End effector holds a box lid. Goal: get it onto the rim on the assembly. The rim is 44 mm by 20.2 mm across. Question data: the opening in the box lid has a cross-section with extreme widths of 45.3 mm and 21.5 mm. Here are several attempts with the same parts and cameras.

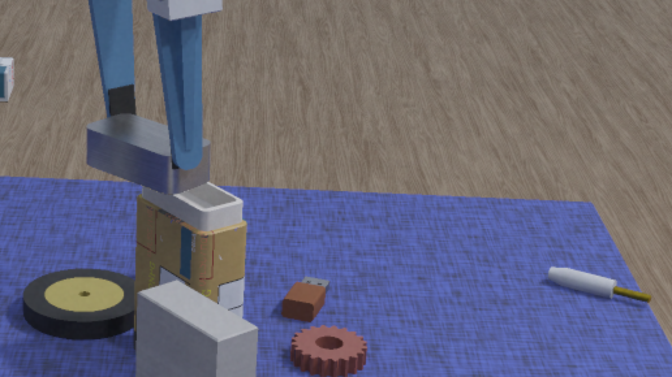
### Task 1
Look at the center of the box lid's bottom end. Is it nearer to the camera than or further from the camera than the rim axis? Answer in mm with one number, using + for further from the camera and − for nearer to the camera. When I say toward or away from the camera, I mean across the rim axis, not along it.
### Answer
-12.1
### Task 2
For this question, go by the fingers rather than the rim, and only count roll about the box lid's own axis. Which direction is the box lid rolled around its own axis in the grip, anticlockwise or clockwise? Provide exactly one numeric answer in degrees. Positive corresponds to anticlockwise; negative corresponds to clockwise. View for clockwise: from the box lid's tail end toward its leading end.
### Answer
19
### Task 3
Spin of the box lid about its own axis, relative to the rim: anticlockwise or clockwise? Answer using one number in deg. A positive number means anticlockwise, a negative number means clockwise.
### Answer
11
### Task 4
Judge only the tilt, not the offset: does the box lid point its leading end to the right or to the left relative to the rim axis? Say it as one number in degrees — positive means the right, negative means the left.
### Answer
1
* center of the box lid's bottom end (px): [147, 171]

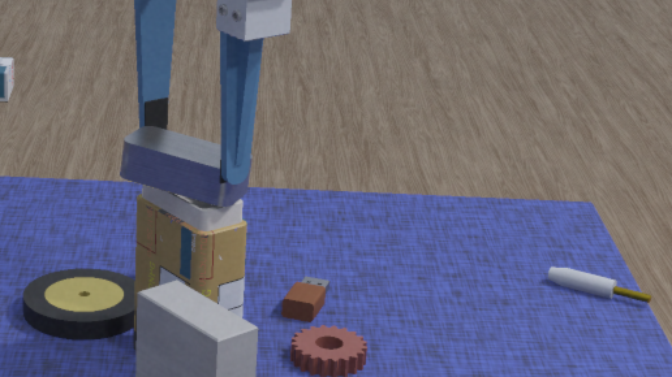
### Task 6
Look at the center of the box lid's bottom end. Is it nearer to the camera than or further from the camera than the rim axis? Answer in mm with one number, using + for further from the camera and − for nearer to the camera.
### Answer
-2.4
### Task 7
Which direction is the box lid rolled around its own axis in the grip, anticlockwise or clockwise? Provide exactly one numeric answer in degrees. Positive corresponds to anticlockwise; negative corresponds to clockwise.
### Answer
31
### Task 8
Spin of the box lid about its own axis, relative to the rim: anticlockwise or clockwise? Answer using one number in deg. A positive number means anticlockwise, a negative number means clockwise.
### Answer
30
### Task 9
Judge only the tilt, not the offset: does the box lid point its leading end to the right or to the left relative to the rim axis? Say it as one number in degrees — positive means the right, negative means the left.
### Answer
-6
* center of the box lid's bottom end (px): [183, 183]

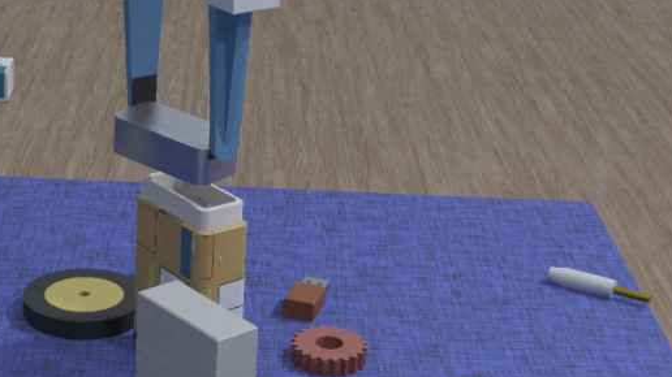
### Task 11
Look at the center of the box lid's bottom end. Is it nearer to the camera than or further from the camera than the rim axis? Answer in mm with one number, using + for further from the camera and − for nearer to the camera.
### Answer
-1.6
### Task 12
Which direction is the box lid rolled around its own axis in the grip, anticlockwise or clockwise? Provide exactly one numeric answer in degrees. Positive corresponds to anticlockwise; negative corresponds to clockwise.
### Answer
14
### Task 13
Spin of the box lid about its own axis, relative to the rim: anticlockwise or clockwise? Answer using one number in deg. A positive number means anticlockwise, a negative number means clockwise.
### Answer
14
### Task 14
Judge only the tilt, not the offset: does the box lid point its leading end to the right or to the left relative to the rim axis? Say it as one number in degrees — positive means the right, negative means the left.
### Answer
-2
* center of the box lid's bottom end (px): [174, 161]

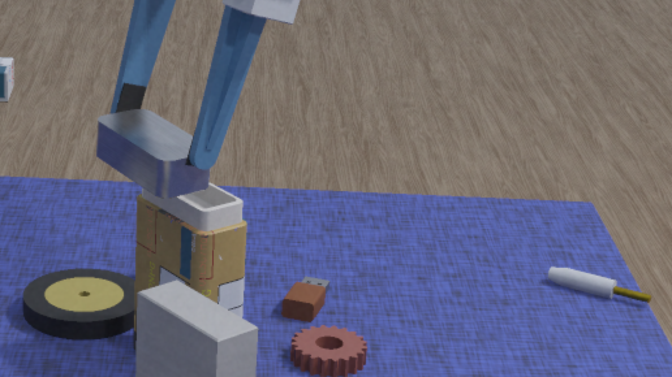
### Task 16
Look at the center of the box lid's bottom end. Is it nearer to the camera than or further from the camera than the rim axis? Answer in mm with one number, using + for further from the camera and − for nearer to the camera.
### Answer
-11.6
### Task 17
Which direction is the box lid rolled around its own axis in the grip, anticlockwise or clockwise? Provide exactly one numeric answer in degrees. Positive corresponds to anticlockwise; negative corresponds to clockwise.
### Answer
0
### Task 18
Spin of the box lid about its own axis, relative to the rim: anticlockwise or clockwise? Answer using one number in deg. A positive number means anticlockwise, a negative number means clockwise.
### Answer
0
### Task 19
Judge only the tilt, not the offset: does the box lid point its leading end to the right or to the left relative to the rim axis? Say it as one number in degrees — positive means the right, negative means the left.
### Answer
-2
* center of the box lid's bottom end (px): [151, 170]

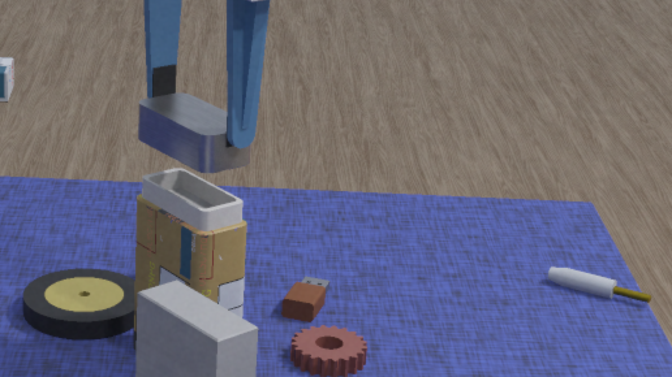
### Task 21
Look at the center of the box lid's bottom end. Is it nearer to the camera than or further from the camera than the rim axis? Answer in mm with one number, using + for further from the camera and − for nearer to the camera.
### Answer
0.0
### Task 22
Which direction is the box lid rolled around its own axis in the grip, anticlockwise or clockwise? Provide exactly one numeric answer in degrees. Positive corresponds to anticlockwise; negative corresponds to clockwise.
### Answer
0
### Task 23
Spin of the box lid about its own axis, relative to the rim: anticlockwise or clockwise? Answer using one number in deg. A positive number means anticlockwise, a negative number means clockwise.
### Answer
0
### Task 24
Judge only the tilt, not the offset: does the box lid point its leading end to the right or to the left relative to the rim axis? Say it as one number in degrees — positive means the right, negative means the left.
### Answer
0
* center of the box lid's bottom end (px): [193, 150]

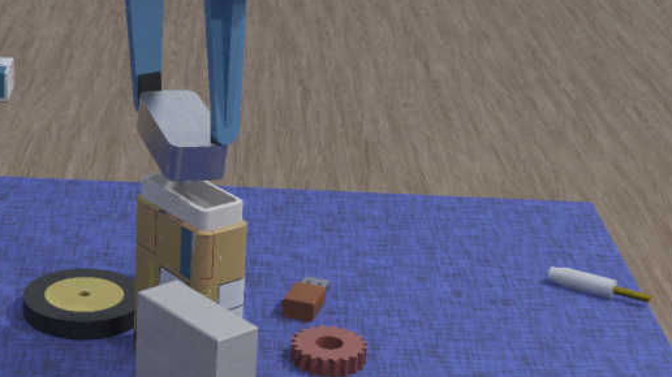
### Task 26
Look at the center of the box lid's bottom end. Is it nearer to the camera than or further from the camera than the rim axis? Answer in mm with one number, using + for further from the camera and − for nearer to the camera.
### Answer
6.8
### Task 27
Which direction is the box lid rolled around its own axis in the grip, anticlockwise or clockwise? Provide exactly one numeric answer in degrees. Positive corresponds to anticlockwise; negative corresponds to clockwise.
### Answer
-18
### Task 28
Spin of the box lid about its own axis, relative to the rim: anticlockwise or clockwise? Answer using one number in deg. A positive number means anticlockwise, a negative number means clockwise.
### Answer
-18
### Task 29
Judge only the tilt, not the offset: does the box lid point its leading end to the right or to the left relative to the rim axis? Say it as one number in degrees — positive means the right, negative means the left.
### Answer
-5
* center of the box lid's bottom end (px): [179, 152]

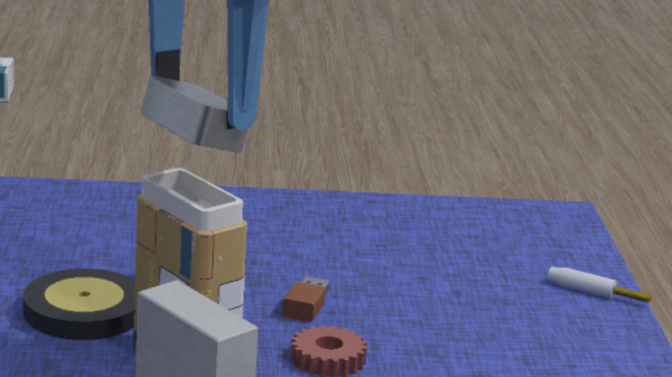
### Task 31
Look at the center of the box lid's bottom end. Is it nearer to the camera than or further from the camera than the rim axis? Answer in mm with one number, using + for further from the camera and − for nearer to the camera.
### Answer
2.7
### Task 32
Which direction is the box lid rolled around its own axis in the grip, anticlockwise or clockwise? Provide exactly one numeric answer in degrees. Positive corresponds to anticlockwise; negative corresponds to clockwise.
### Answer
-5
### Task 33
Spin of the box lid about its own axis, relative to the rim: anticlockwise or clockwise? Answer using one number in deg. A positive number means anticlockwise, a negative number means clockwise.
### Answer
-8
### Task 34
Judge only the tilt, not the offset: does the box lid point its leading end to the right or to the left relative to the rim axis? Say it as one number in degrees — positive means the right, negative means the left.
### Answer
-14
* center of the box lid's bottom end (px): [189, 132]

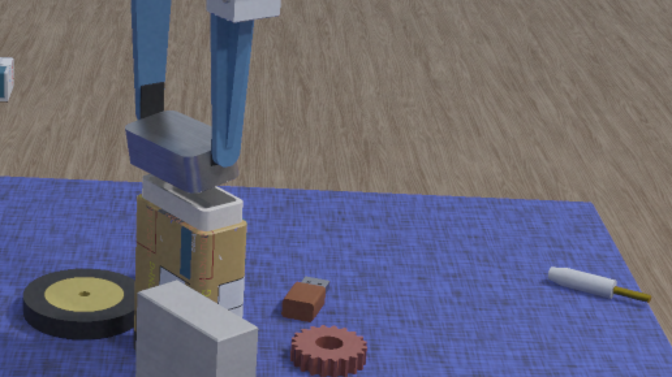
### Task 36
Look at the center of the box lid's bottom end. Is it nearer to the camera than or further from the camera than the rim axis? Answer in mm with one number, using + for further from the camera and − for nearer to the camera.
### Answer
1.3
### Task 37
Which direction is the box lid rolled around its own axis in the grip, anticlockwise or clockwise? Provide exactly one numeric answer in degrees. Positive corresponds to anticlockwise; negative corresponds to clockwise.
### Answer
0
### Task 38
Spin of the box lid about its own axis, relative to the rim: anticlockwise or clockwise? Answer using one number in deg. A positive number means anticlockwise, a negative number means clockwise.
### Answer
-1
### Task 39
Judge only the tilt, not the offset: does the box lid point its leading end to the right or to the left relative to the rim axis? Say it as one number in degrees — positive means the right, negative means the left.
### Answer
9
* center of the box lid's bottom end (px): [183, 168]
